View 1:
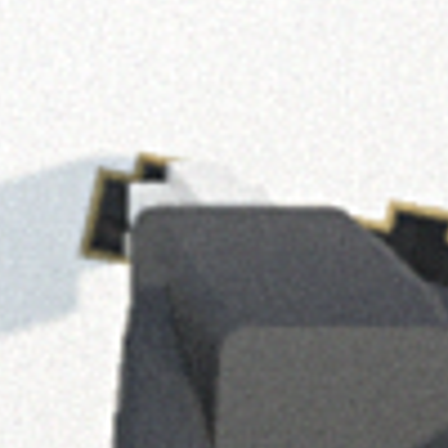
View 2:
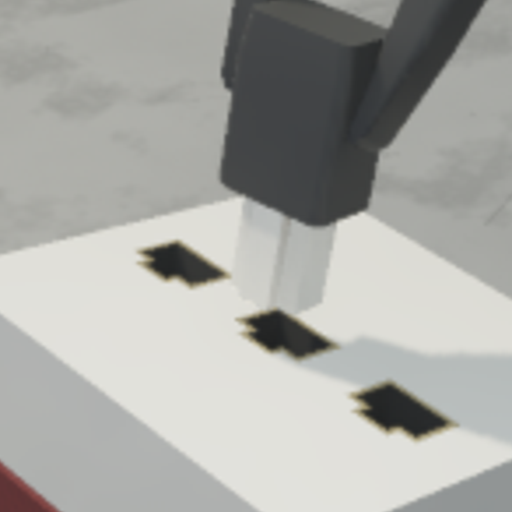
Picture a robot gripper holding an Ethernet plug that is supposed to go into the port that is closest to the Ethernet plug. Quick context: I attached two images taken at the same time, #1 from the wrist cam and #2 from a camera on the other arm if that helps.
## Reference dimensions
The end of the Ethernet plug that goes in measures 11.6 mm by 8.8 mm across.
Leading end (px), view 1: [193, 219]
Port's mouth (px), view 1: [160, 225]
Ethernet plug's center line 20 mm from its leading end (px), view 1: [256, 301]
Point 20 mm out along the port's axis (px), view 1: [216, 295]
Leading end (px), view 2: [275, 295]
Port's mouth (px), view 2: [288, 333]
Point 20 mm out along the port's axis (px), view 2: [307, 206]
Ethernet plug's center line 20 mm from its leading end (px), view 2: [299, 163]
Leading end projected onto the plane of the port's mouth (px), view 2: [269, 334]
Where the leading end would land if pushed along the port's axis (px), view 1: [176, 199]
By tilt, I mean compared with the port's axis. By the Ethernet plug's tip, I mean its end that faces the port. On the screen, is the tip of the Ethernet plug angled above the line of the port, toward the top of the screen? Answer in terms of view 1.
Yes
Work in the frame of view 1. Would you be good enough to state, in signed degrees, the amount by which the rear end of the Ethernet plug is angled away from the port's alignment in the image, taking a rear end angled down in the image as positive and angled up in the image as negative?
+3°
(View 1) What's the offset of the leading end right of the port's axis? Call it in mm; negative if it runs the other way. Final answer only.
1.4
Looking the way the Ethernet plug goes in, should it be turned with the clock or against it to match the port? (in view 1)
With it
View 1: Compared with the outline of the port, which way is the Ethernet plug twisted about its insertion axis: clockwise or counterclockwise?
It's twisted counterclockwise.
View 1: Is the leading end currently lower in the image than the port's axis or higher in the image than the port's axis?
Higher
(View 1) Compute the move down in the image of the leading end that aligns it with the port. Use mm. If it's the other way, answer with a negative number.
2.5
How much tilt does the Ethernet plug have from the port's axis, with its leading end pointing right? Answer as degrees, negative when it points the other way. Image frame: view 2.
-1
